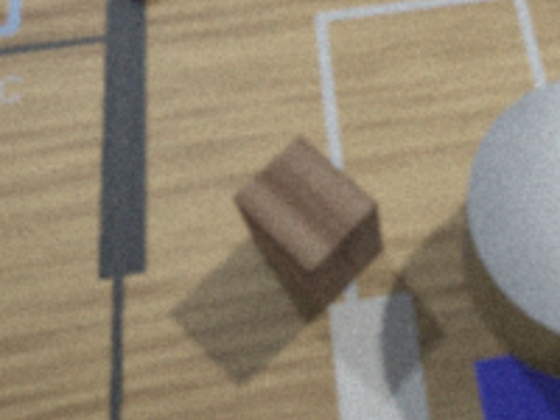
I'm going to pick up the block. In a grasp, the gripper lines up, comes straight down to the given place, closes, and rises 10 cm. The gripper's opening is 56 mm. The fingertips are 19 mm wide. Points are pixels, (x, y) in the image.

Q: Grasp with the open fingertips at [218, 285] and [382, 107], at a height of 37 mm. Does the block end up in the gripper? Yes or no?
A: No
